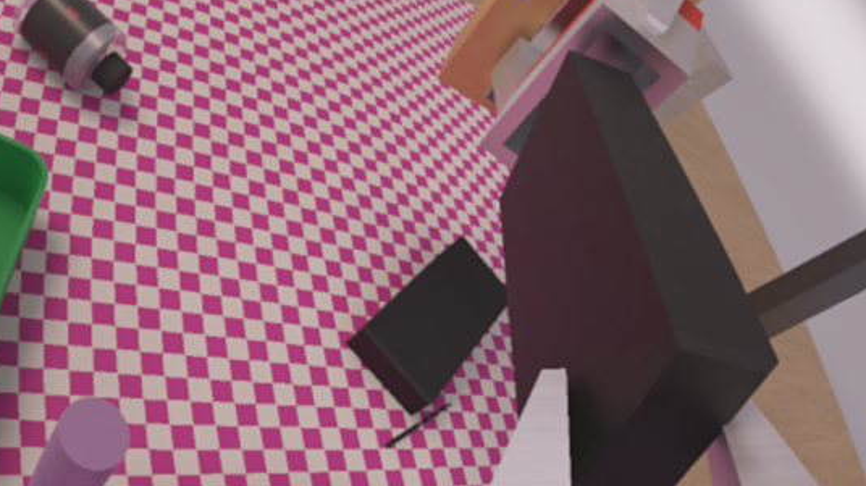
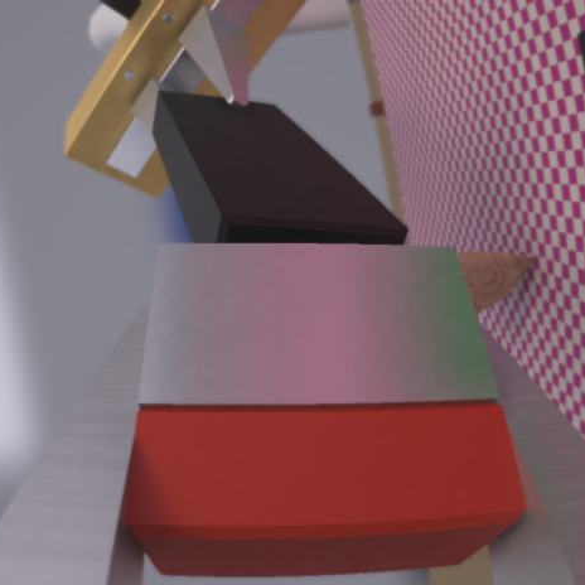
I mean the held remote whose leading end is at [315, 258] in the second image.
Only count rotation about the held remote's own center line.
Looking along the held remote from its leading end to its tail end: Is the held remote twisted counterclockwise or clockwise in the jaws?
Counterclockwise

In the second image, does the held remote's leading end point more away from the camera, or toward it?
Toward

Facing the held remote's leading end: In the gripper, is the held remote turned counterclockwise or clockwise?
Counterclockwise

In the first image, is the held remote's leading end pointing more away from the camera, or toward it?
Away
